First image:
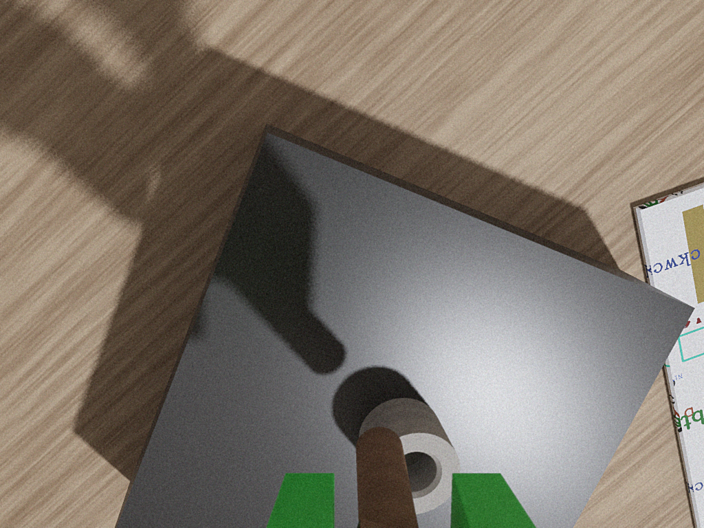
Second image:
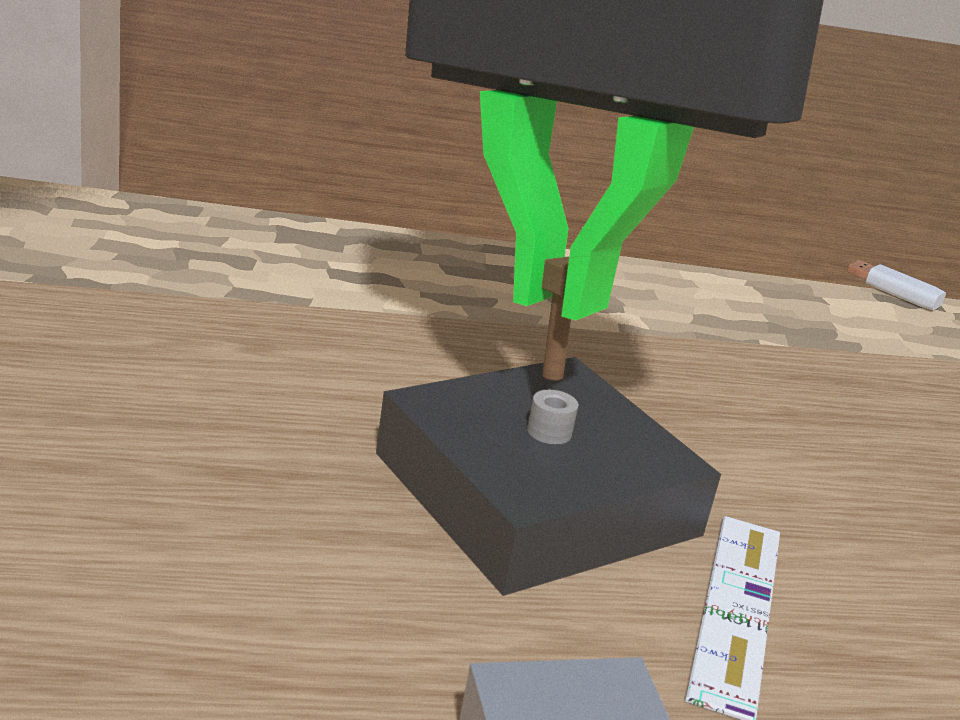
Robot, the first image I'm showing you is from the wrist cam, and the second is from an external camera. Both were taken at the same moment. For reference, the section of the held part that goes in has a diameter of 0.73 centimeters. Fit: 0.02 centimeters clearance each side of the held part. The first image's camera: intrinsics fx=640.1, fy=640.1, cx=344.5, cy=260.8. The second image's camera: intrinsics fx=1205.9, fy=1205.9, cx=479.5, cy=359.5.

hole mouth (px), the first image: (415,474)
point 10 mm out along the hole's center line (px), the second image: (561,376)
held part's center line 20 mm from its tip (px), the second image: (559,322)
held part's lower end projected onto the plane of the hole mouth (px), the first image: (375,435)
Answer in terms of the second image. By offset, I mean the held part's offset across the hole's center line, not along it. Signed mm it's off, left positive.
2.7 mm
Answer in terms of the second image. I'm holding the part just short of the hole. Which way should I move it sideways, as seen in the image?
Right.
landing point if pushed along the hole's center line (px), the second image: (550,385)
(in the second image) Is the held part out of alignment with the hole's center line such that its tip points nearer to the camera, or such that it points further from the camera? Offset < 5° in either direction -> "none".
nearer
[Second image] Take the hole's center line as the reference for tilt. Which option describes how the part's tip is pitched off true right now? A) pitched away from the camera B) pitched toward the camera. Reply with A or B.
B
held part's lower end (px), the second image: (552,377)
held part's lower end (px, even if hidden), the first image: (379,447)
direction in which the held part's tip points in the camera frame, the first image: [0.00, -0.17, 0.99]
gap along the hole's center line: 3.6 mm
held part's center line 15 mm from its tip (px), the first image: (385,498)
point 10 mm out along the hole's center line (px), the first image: (430,512)
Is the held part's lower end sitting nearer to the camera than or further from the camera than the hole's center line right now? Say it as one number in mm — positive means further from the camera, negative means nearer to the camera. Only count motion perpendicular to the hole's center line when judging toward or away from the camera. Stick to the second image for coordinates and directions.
10.0
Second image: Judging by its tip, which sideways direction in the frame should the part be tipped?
Left
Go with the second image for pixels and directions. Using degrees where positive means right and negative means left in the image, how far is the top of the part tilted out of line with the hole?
-4°
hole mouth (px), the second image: (555,401)
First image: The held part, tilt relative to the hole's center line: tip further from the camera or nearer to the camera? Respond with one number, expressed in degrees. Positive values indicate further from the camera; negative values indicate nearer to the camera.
8
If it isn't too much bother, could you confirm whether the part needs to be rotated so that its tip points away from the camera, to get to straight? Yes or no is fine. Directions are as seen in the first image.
No
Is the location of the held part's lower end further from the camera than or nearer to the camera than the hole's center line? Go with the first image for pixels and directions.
nearer
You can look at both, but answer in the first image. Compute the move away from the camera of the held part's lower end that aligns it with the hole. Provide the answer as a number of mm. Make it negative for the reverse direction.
9.6
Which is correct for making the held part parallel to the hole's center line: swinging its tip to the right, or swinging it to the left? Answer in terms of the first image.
left
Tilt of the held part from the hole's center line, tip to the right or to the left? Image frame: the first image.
right
